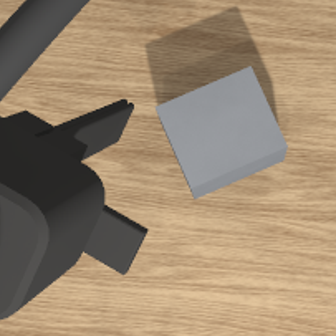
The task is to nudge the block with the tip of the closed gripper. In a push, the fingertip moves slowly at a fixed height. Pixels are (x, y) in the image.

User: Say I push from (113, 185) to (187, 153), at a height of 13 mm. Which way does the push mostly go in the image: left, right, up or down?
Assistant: right

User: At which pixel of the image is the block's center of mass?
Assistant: (221, 134)

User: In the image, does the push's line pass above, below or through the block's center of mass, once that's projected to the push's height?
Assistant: Through it

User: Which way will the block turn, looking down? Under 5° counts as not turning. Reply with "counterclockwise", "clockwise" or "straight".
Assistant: straight
